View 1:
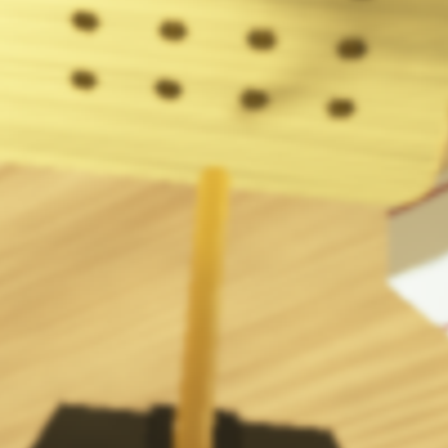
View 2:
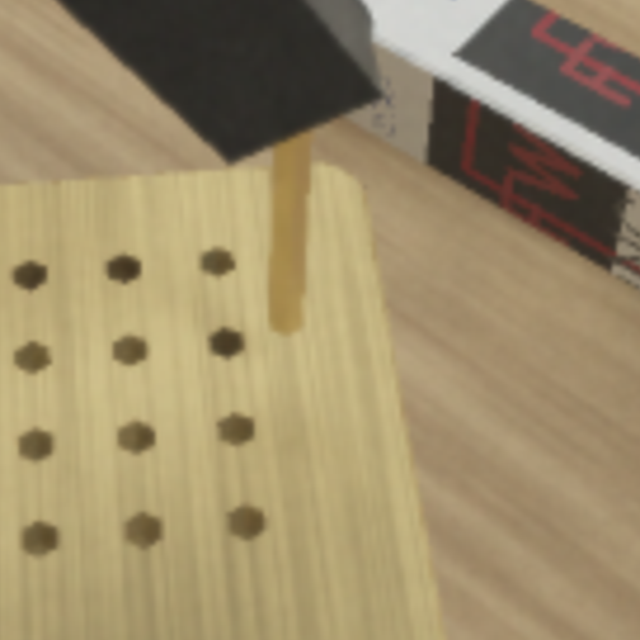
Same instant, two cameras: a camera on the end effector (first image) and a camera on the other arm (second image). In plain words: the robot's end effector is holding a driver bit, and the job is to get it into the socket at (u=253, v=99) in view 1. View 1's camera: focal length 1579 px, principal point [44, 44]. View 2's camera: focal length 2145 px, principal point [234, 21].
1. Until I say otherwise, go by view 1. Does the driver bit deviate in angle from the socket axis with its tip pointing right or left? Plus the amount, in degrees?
Left, 1°

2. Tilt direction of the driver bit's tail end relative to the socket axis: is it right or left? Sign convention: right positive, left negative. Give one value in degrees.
+1

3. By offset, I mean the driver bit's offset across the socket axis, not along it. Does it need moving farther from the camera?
No.

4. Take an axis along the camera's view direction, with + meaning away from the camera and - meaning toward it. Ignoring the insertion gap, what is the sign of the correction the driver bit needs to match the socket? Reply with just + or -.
-

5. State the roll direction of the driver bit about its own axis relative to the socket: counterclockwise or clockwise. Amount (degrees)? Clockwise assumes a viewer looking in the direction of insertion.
Can't tell exactly from this view: somewhere between 8° clockwise and 26° counterclockwise. I'd look again from closer, or from another side.
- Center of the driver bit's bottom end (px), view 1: [214, 173]
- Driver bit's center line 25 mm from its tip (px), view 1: [197, 392]
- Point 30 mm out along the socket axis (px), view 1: [232, 354]
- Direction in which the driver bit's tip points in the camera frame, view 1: [0.14, -0.68, 0.72]
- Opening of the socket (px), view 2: [226, 342]
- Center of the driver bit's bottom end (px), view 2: [285, 322]
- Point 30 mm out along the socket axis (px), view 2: [227, 90]
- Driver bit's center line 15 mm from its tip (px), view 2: [290, 196]
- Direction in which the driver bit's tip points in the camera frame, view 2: [-0.01, 0.71, 0.70]
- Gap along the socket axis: 6.2 mm
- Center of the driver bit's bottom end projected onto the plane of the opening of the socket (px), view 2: [283, 369]
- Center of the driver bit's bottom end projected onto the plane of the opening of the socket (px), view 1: [219, 126]
